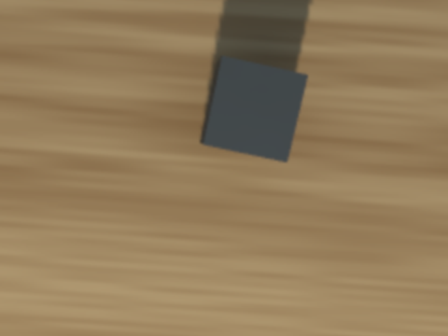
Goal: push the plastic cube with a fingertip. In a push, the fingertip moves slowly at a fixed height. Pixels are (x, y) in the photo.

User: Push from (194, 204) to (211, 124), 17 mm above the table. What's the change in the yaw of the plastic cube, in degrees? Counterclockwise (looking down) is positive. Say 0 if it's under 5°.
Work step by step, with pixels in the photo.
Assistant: In the photo, it goes mostly up.
The center of mass is at (250, 110).
The push's line passes left of the center of mass.
Pushing up, left of the center of mass, turns it clockwise.
Answer: -15
